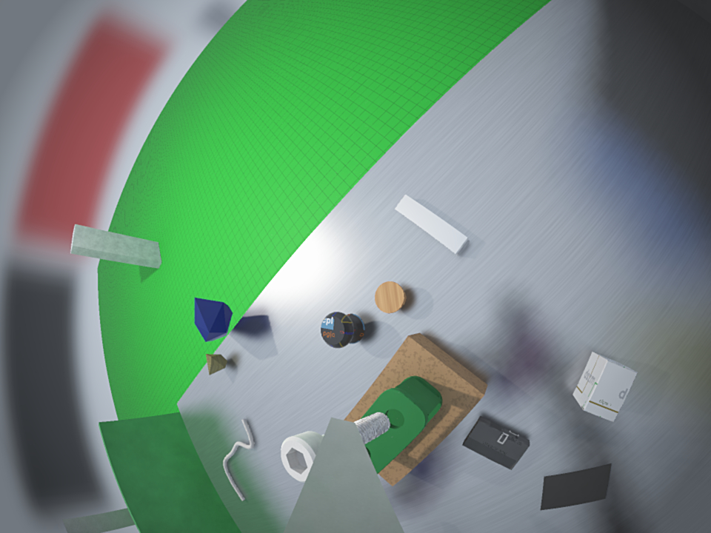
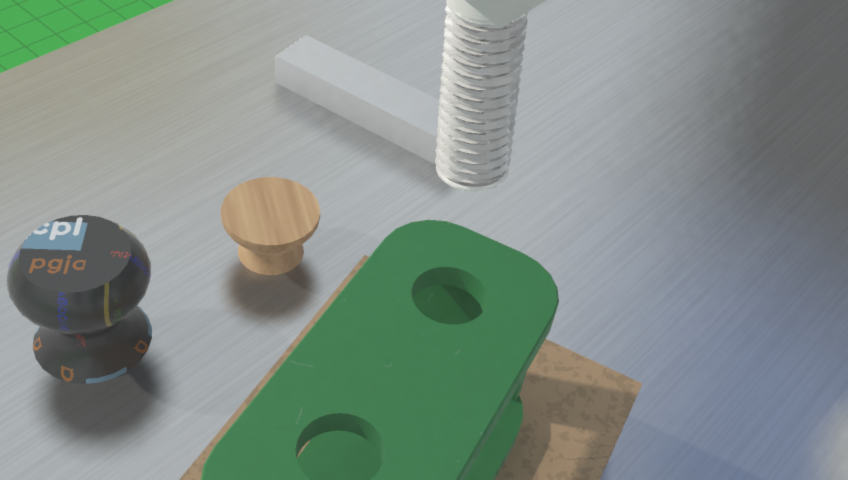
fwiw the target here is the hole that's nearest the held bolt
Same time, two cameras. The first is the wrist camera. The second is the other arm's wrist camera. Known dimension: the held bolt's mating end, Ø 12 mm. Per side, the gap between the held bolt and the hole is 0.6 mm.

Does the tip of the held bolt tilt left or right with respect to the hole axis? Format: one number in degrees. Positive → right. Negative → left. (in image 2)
+4
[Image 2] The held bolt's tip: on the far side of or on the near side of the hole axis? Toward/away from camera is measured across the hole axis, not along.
far side
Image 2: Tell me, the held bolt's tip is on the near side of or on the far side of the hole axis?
far side
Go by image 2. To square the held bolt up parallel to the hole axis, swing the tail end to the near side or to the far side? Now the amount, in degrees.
near side, 3 degrees
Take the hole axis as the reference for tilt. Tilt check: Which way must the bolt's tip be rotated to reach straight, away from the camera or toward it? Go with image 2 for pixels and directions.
The tip must be rotated 3° away from the camera.
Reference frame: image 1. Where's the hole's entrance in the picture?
x=393, y=419
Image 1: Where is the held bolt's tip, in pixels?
x=380, y=422
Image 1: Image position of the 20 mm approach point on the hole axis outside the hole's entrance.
x=379, y=430
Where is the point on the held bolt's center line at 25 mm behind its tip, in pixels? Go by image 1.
x=352, y=436
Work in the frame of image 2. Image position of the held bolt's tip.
x=471, y=170
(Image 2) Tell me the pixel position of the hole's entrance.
x=449, y=294
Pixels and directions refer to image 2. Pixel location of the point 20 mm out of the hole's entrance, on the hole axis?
x=465, y=211
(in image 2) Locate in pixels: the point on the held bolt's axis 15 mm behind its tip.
x=479, y=91
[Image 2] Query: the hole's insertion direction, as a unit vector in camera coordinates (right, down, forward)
[-0.11, 0.69, 0.71]
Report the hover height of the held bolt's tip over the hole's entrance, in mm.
22.9 mm
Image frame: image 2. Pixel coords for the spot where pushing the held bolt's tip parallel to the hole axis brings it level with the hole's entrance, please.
x=453, y=267
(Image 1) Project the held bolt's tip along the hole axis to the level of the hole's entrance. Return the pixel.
x=397, y=409
